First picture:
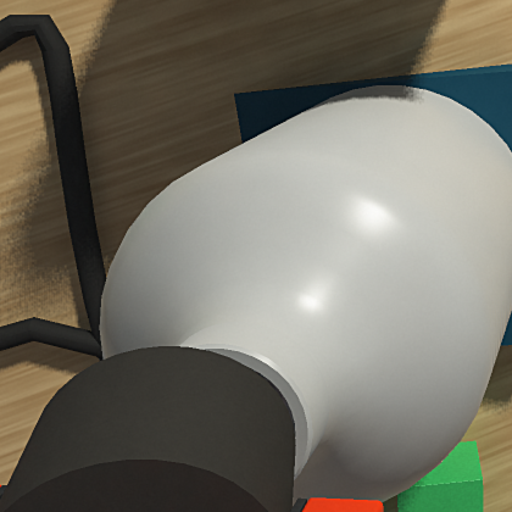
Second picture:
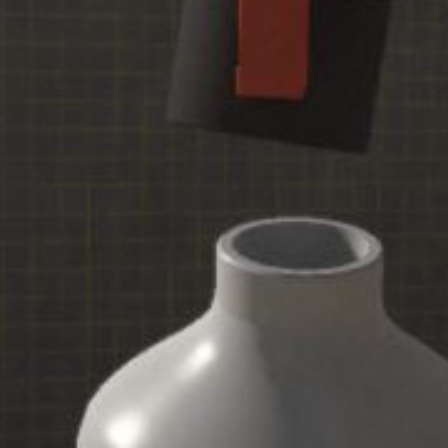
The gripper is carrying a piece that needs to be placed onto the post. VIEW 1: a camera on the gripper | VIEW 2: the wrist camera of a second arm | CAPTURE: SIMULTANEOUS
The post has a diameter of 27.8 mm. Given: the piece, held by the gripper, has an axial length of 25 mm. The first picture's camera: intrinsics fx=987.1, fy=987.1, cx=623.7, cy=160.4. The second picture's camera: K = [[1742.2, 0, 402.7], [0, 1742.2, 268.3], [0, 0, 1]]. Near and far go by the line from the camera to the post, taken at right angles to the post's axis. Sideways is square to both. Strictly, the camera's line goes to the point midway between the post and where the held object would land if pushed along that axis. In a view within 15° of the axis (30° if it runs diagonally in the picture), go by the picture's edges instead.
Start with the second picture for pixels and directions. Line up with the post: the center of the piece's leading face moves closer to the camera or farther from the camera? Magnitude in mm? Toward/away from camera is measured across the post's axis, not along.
Closer, 0.7 mm
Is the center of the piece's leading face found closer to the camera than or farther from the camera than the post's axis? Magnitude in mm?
Farther, 0.7 mm
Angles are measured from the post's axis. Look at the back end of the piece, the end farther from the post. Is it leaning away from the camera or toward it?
Away
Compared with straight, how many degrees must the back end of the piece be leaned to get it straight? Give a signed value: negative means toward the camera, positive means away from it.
-16°
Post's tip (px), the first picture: [222, 428]
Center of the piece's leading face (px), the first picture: [168, 452]
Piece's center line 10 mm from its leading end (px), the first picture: [156, 499]
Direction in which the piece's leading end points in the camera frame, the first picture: [-0.27, -0.33, 0.91]
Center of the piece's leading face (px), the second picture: [267, 137]
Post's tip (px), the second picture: [300, 244]
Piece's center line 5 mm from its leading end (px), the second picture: [272, 107]
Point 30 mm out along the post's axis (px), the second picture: [306, 69]
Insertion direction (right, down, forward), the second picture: [-0.05, 0.93, 0.36]
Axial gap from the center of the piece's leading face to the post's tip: 18.2 mm
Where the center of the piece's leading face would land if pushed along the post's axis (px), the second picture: [264, 242]
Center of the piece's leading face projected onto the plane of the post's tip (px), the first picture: [222, 392]
